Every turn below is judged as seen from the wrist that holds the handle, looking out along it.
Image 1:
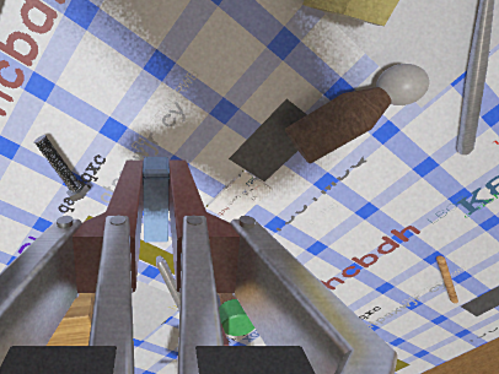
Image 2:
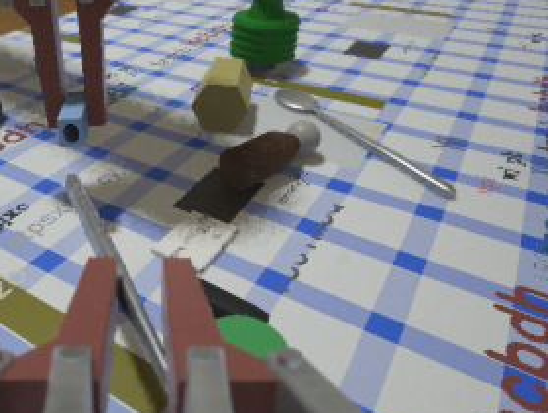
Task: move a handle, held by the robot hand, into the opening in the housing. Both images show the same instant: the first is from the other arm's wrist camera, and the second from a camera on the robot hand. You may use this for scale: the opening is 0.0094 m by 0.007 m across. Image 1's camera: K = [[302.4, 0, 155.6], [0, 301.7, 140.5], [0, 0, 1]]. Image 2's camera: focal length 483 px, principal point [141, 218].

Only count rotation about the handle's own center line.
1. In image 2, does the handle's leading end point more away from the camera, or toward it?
Away
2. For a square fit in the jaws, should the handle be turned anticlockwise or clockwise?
Anticlockwise
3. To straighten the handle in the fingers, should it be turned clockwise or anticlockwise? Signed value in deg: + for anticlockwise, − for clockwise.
18
